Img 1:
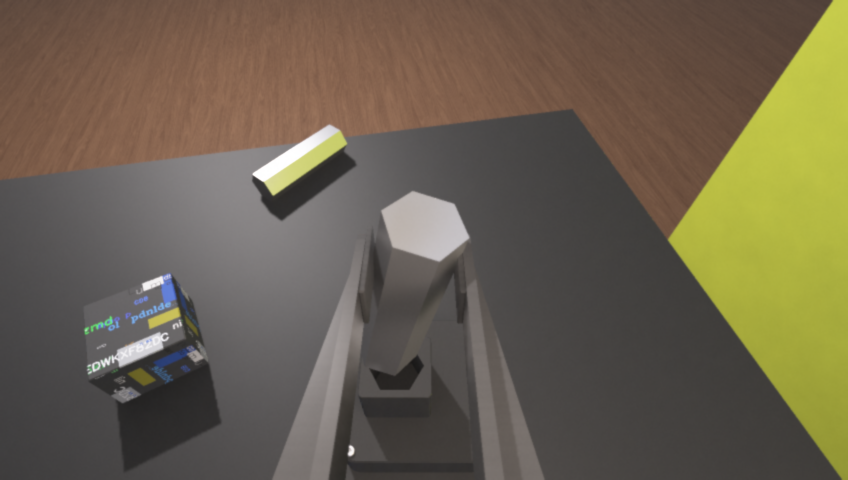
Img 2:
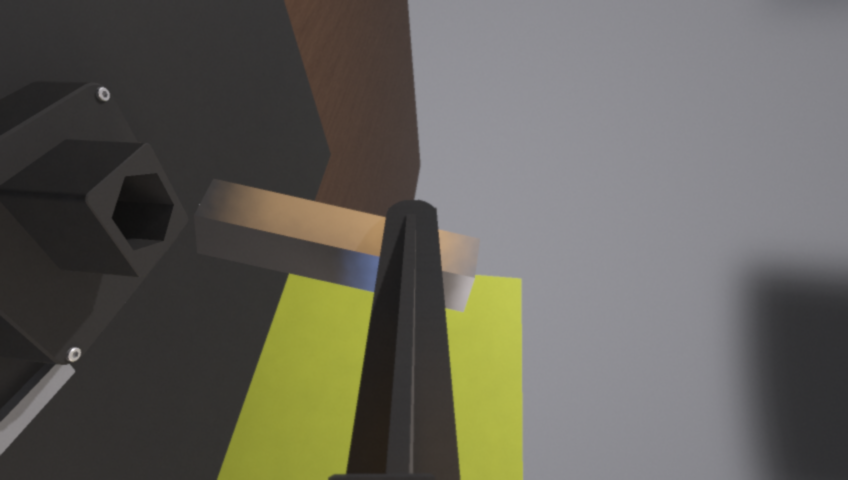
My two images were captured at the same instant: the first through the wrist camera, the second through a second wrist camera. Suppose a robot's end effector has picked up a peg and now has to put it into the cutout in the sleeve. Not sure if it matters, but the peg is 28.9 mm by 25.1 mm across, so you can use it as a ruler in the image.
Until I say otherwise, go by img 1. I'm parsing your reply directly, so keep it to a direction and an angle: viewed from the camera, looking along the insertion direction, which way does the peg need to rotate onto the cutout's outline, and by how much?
counterclockwise 12.9°
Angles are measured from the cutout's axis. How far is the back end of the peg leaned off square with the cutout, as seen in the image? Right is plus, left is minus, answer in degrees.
11.2°
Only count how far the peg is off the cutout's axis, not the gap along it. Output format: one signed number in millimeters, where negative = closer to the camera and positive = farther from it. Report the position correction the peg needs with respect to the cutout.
2.7
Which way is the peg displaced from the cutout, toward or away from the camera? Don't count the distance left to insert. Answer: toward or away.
toward
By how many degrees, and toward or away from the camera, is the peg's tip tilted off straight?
2.4 degrees, away from the camera.
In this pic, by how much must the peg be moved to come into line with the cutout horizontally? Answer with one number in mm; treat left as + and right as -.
-3.0 mm
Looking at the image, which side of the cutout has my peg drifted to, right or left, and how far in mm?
Left, 3.0 mm
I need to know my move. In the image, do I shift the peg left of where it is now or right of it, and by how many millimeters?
Right of it, 3.0 mm
